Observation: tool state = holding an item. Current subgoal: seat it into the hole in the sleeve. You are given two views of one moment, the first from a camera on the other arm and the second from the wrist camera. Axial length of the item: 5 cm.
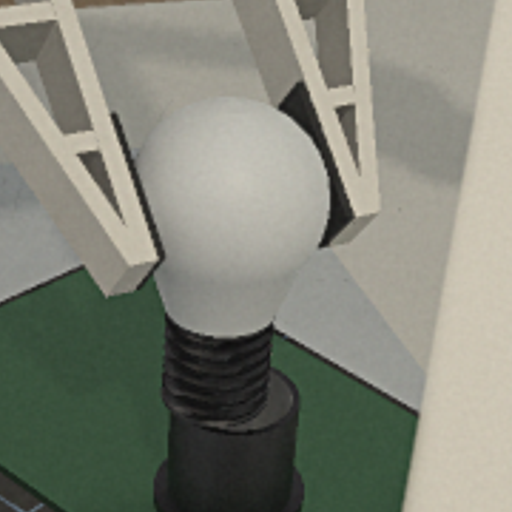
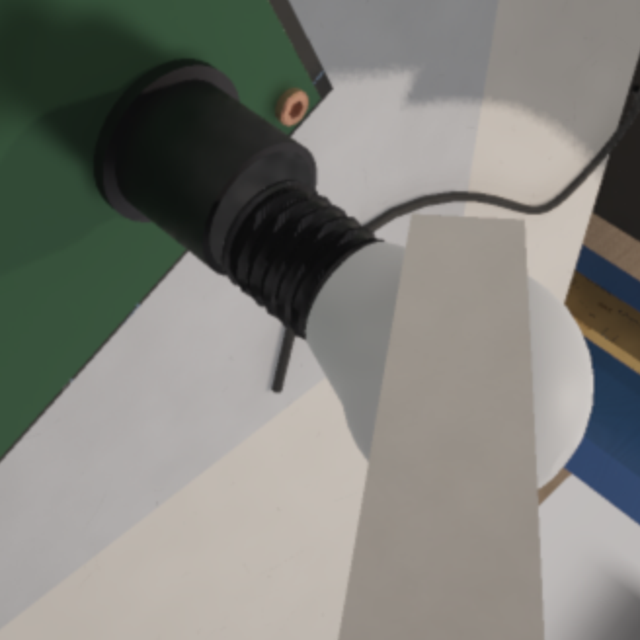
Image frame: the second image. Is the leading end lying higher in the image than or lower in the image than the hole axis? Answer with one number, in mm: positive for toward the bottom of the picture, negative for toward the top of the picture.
+1.8
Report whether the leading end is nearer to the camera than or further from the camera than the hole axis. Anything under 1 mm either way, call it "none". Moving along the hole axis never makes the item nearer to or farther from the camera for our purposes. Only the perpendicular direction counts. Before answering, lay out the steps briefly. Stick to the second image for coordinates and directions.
The second image: leading end at (266, 231), hole at (262, 211)
The first image: leading end at (214, 399), hole at (235, 395)
Let g be the gap along the axis, d the offset away from the second image's camera, and s the offset downward in the second image
s ≈ 1.8 mm
In the second image it looks 2.0 mm out along the axis: 0.83 g + 0.55 d = 2.0
In the first image it looks -0.7 mm out along the axis: 0.81 g - 0.49 d + 0.33 s = -0.7
Solving: g = 0.3 mm, d = 3.2 mm
Final answer: Further
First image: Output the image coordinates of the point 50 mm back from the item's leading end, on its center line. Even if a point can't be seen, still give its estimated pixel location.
(235, 110)
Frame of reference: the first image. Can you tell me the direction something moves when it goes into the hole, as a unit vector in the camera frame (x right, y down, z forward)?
[-0.10, 0.86, 0.50]
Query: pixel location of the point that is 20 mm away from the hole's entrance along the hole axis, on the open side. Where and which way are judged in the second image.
(371, 292)
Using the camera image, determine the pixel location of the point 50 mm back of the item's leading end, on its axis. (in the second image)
(560, 457)
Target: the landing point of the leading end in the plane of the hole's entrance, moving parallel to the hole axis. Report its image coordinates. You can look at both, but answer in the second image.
(264, 230)
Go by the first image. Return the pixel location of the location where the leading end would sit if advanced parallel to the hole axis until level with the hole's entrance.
(214, 400)
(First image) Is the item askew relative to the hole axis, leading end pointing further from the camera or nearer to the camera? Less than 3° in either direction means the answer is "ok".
ok
